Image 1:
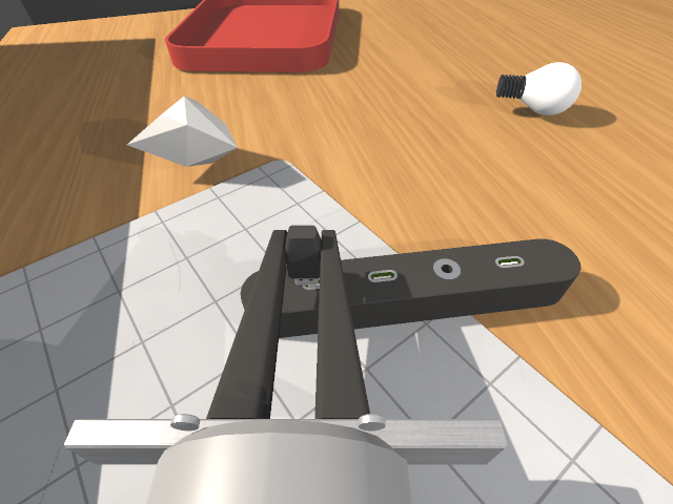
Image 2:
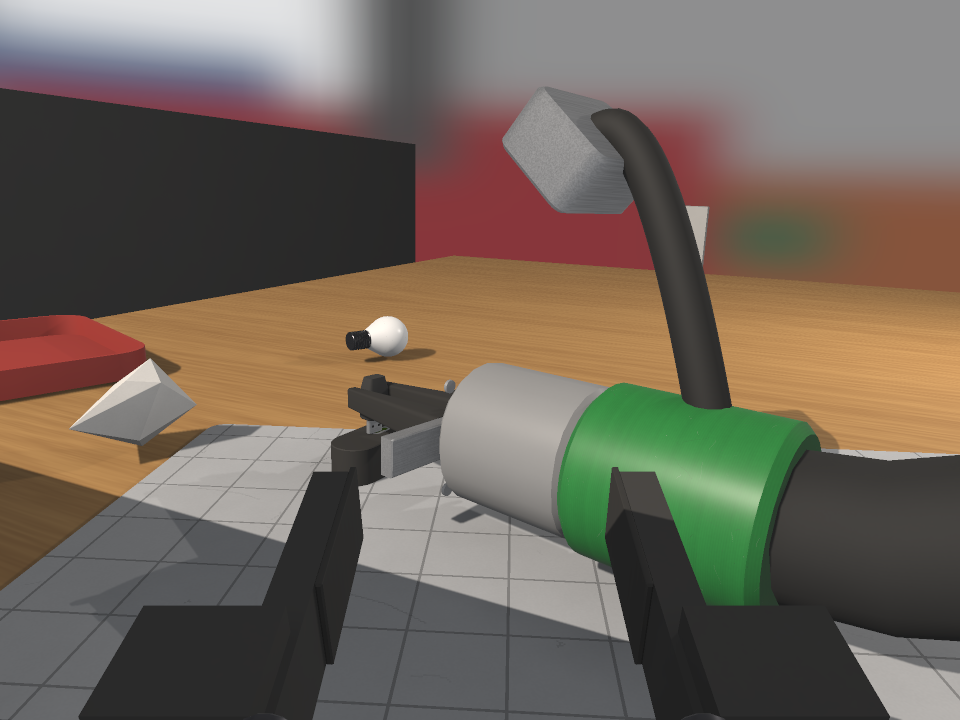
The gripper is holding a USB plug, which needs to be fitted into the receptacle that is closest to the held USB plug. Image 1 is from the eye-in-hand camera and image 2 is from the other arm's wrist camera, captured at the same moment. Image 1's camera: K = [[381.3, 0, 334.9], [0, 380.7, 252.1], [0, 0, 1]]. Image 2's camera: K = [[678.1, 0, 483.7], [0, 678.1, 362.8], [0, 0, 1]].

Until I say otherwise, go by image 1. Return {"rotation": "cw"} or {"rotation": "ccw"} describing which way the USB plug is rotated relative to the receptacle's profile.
{"rotation": "cw"}

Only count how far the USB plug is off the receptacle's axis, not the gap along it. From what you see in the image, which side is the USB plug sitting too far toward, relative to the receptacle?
The left

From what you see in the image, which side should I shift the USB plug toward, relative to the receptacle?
The right

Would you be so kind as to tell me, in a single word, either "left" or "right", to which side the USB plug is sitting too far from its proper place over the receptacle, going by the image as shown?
left
